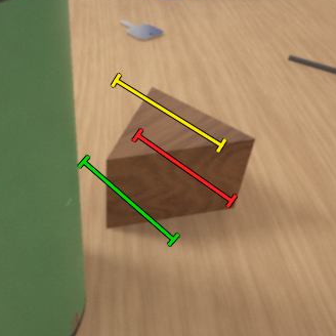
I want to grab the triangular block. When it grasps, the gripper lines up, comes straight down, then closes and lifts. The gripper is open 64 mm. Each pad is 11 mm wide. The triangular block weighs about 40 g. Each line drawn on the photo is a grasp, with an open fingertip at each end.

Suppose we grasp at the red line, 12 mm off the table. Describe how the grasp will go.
It's held firmly, and lifts cleanly.
